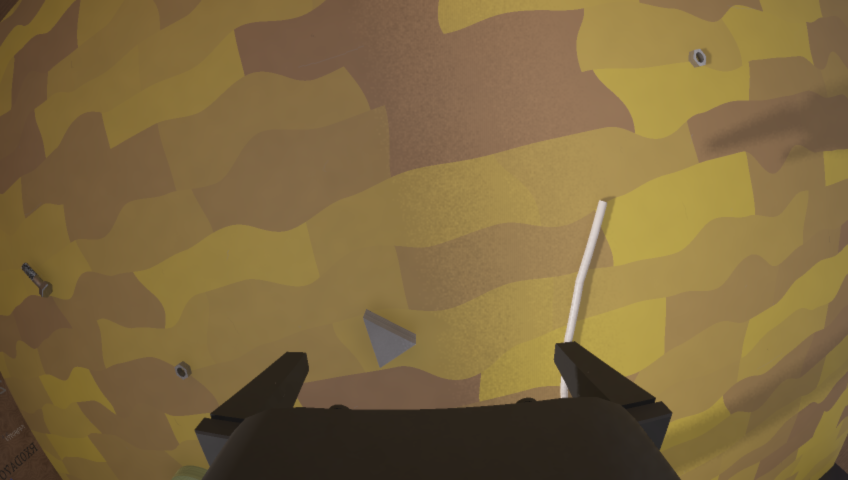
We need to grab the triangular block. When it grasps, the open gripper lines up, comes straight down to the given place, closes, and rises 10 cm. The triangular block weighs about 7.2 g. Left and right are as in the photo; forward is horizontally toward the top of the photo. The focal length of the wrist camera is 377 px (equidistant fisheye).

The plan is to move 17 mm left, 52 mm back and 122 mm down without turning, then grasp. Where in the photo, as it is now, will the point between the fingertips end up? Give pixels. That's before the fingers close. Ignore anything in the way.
(402, 337)

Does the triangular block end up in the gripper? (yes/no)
yes
